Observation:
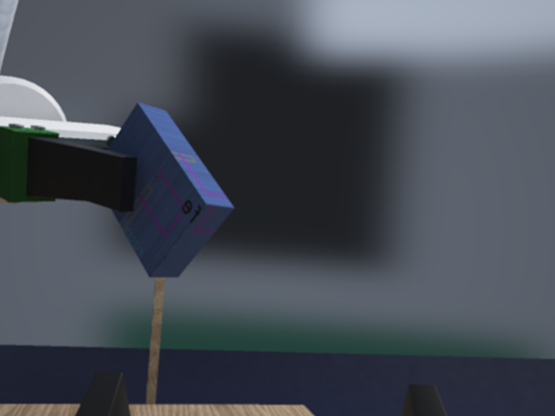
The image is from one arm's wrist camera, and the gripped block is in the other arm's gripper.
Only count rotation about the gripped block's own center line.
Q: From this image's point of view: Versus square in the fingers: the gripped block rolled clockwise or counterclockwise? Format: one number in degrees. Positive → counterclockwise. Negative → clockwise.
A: -10

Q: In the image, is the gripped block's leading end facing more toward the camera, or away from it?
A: Toward

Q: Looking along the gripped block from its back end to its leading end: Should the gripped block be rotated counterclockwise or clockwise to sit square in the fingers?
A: Clockwise

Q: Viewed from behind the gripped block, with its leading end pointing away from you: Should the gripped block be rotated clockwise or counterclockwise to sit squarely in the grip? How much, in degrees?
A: Clockwise, 10°
